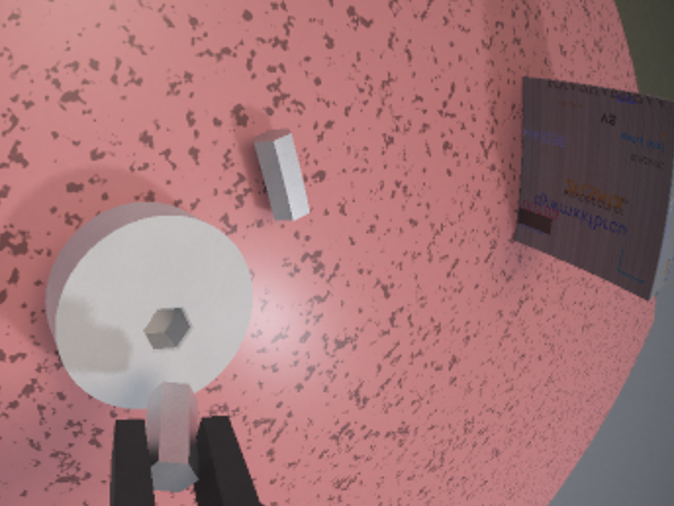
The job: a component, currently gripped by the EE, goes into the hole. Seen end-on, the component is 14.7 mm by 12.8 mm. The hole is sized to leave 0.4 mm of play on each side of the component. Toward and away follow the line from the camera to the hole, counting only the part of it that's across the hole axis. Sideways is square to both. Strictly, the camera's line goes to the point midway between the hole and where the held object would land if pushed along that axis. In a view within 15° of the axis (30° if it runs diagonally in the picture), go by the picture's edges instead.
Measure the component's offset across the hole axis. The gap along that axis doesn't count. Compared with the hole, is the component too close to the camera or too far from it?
Too far

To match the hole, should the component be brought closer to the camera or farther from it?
Closer

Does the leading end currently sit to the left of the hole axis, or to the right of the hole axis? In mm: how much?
left, 10.9 mm

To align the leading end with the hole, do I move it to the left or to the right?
right

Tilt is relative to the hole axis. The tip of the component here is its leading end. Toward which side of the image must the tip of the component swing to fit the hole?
Left

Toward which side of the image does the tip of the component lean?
Right

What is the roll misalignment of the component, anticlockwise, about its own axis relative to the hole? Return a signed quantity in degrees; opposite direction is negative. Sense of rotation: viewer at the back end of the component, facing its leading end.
2

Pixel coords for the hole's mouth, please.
(168, 329)

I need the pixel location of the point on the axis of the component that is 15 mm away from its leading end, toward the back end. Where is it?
(171, 438)

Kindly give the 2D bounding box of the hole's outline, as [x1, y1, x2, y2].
[145, 309, 190, 350]

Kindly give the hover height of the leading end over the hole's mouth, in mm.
16.1 mm

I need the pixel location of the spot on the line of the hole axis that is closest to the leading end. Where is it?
(188, 354)

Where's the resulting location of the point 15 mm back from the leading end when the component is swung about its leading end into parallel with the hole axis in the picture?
(193, 428)

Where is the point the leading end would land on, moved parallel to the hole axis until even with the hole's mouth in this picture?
(154, 371)
